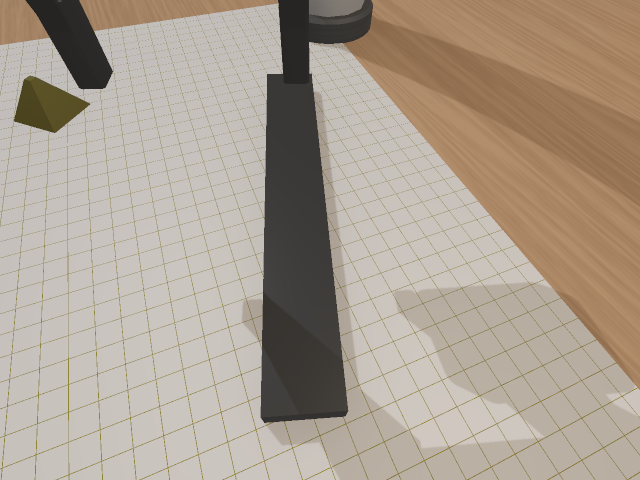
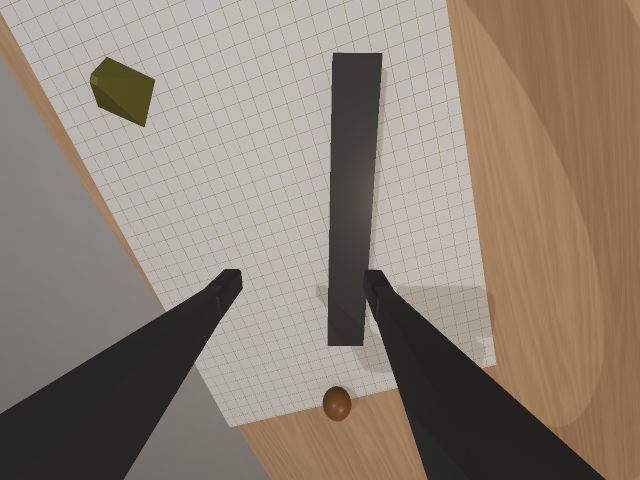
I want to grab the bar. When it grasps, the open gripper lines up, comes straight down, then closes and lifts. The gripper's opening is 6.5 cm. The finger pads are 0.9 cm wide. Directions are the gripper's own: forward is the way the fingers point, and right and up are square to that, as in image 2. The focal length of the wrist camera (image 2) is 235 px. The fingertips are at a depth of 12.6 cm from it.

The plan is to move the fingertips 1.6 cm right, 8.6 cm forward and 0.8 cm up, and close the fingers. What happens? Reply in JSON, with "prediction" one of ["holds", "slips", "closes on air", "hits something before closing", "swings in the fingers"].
{"prediction": "hits something before closing"}

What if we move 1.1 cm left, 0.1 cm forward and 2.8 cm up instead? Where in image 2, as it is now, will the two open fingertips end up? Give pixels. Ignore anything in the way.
(216, 227) and (344, 228)

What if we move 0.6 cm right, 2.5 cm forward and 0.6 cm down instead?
(264, 271) and (365, 272)

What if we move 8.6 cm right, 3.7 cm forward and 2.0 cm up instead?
(386, 228) and (485, 229)

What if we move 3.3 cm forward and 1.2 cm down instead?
(259, 274) and (354, 275)
